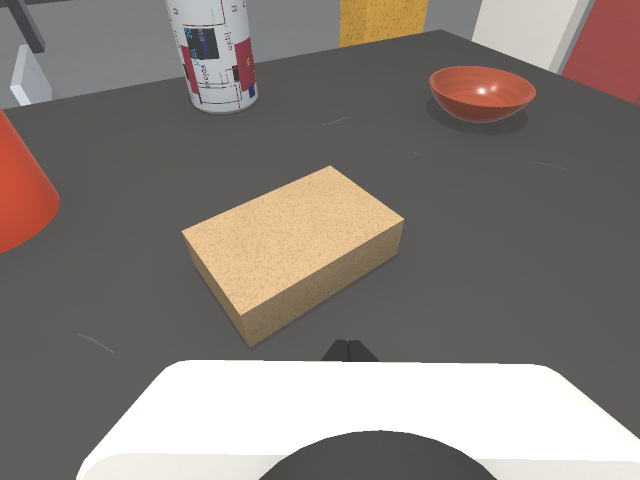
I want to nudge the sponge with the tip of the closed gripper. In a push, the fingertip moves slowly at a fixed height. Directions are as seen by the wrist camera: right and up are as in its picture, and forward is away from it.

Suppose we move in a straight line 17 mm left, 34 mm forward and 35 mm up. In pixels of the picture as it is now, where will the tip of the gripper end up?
(310, 261)

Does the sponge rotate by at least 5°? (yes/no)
no
